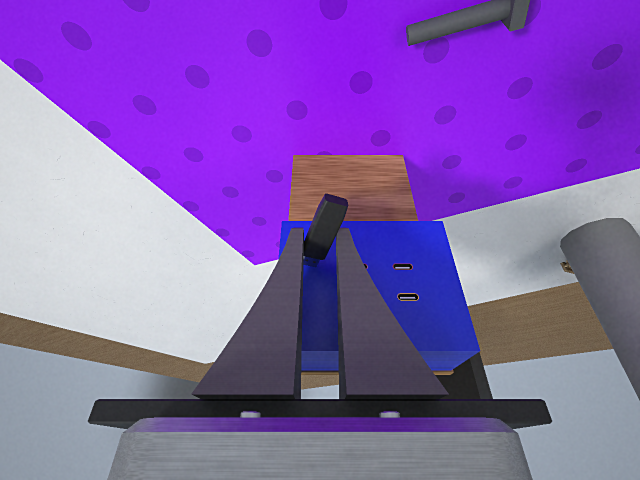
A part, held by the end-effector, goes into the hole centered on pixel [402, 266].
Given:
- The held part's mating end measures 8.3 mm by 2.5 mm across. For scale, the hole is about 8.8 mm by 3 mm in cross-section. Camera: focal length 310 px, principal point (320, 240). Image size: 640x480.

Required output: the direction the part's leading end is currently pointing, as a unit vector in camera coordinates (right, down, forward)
[-0.32, 0.74, 0.59]

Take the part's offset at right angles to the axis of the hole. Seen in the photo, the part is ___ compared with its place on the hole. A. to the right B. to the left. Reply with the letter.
B

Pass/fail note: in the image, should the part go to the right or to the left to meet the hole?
To the right

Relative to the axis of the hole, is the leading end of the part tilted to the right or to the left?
Left

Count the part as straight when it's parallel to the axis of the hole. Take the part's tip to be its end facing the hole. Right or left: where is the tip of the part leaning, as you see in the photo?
left

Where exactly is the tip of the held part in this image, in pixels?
(308, 264)

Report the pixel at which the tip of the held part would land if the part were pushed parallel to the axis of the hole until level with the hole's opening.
(308, 266)

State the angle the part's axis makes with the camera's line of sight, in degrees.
49°

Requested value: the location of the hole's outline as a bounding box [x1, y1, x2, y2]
[393, 264, 412, 269]

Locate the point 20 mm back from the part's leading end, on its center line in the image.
(322, 231)

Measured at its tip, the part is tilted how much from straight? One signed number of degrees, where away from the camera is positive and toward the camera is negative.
-20°

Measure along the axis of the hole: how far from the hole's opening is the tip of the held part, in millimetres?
1.5 mm

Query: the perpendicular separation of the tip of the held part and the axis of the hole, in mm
44.0 mm
